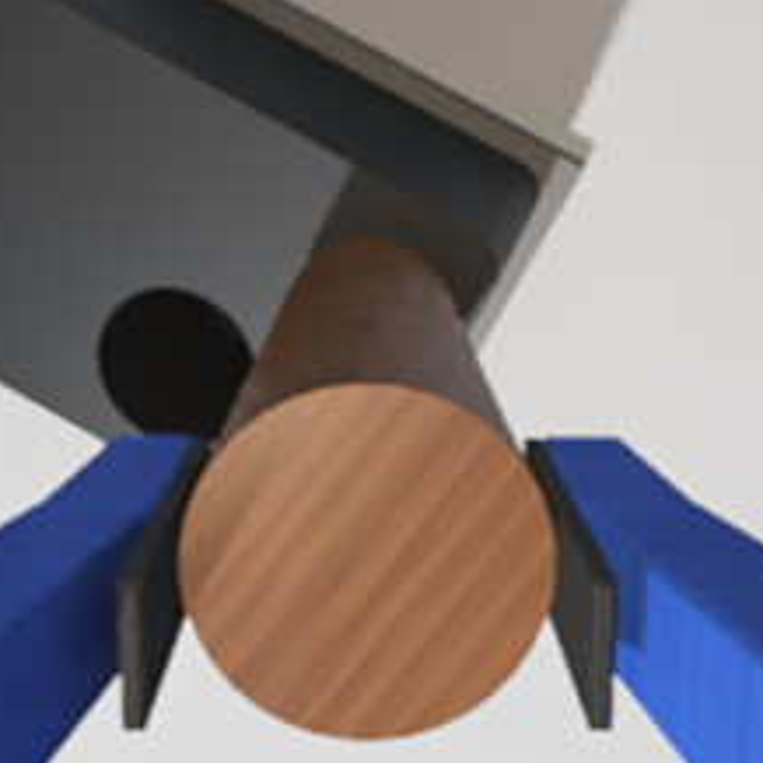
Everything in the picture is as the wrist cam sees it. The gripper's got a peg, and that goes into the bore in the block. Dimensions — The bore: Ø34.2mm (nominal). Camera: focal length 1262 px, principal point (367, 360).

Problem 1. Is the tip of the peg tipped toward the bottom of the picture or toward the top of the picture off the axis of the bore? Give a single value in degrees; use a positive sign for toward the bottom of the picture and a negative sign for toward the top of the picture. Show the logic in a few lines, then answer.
Tip at (367, 324)
50 mm back along its center line: (367, 380)
If it were straight, that would be at (285, 433)
The difference has a component of 55.7 px toward the top of the picture
At about 6.32 px/mm, that's 55.7 / 6.32 = 8.8 mm
Its back end leans asin(8.8 / 50) = 10° that way, so its tip points toward the bottom of the picture
So: 10
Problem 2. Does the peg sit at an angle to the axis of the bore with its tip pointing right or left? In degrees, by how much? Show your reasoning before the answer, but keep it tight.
Tip at (367, 324)
50 mm back along its center line: (367, 380)
If it were straight, that would be at (285, 433)
The difference has a component of 79.2 px right
At about 6.65 px/mm, that's 79.2 / 6.65 = 11.9 mm
Its back end leans asin(11.9 / 50) = 14° that way, so its tip points left
So: 14 degrees left
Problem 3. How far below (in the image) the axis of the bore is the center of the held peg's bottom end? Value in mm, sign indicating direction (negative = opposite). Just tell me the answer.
-15.1
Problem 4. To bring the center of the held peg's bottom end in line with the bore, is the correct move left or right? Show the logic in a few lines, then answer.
Tip at (367, 324), bore at (175, 368)
Gap along the axis ≈ 6.4 mm
Pushed straight in, it lands at (375, 313)
Its miss has a component of 202.4 px right
Scale that way ≈ 4.95 px/mm
Offset = 202.4 / 4.95 = 40.9 mm
So: Left
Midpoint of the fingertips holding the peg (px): (367, 490)
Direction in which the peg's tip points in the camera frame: [0.00, -0.19, 0.98]
